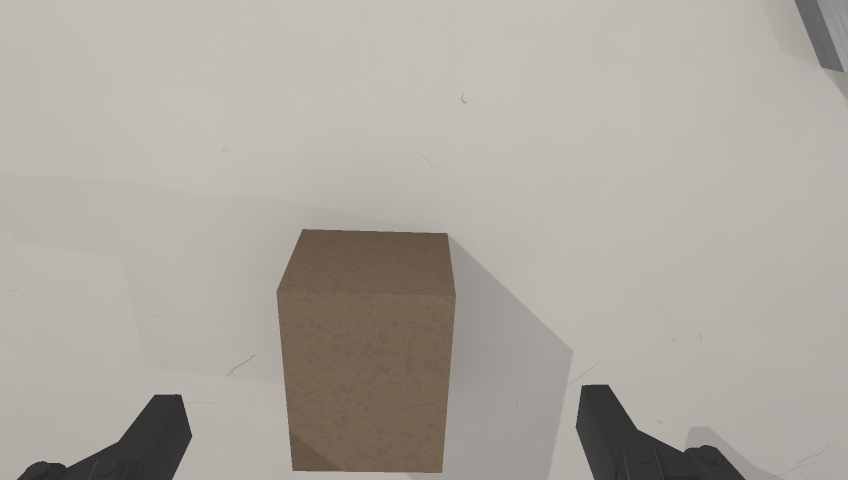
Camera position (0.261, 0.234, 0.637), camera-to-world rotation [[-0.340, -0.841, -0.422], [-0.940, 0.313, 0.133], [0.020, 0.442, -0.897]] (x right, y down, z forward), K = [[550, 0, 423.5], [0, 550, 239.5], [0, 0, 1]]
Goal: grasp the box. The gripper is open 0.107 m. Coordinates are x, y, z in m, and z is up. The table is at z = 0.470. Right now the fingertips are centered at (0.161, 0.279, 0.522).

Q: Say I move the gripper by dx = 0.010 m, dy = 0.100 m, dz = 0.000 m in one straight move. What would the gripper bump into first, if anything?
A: Nothing
